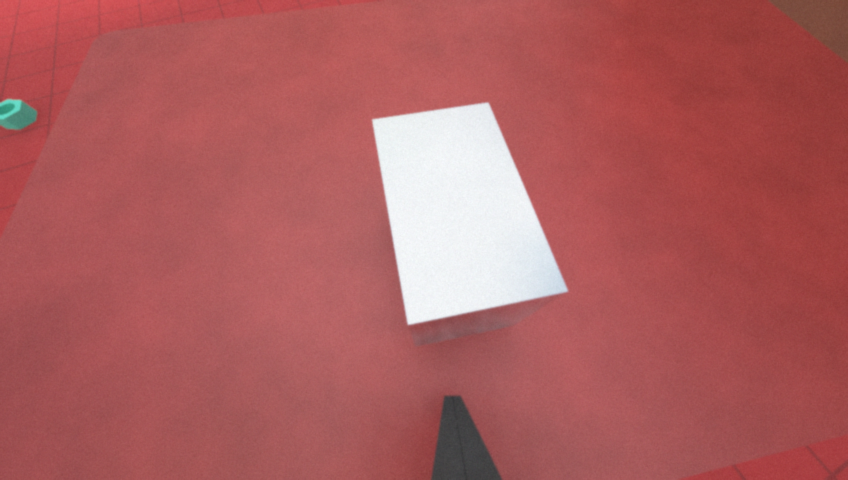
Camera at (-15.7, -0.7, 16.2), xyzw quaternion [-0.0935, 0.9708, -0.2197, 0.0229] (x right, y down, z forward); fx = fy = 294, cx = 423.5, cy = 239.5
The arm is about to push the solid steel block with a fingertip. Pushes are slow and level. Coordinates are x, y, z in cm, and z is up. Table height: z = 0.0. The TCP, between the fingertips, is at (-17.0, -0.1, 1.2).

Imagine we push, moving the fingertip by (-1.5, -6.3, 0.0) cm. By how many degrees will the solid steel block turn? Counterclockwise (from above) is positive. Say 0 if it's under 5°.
23

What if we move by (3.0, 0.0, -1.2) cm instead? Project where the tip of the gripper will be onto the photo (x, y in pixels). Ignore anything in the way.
(390, 387)
